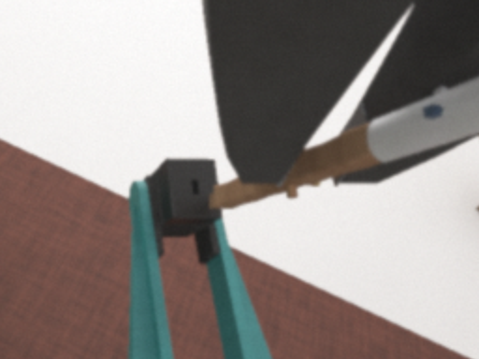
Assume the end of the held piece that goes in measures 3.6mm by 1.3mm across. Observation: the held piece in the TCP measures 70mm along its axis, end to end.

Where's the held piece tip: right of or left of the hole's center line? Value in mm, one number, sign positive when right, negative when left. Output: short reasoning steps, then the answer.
Tip at (212, 201), hole at (195, 186)
Gap along the axis ≈ 1.2 mm
Pushed straight in, it lands at (210, 203)
Its miss has a component of 13.7 px right
Scale that way ≈ 3.65 px/mm
Offset = 13.7 / 3.65 = 3.8 mm
So: 3.8
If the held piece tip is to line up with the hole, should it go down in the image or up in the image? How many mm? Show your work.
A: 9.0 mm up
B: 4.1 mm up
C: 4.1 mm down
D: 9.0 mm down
Tip at (212, 201), hole at (195, 186)
Gap along the axis ≈ 1.2 mm
Pushed straight in, it lands at (210, 203)
Its miss has a component of 15.4 px down in the image
Scale that way ≈ 3.72 px/mm
Offset = 15.4 / 3.72 = 4.1 mm
So: B
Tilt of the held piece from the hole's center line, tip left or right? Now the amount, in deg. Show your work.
Tip at (212, 201)
50 mm back along its center line: (372, 143)
If it were straight, that would be at (347, 113)
The difference has a component of 22.5 px right
At about 5.48 px/mm, that's 22.5 / 5.48 = 4.1 mm
Its tail end leans asin(4.1 / 50) = 5° that way, so its tip points left
So: left, 5°
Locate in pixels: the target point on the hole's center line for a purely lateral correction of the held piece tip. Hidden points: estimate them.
(197, 185)
